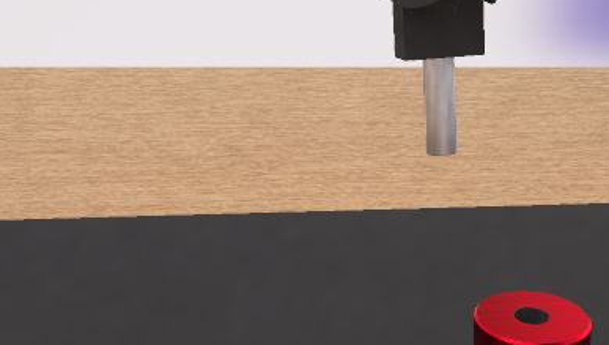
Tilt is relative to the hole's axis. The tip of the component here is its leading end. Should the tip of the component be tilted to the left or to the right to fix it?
The tip should be tilted to the left.
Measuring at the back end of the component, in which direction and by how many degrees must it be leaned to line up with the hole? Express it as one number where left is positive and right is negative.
-3°
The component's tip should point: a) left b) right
a
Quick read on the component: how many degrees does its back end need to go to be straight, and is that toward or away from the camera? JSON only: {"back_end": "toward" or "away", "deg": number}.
{"back_end": "toward", "deg": 7}
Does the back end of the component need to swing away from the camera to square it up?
No
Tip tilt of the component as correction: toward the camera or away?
As correction, the tip should be tilted 7° away from the camera.
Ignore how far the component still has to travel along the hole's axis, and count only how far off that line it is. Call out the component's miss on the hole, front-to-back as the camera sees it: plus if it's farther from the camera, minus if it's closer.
+6.8 mm
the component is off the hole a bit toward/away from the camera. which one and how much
away, 6.8 mm
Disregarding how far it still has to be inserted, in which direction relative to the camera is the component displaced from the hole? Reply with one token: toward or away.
away
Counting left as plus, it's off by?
13.7 mm
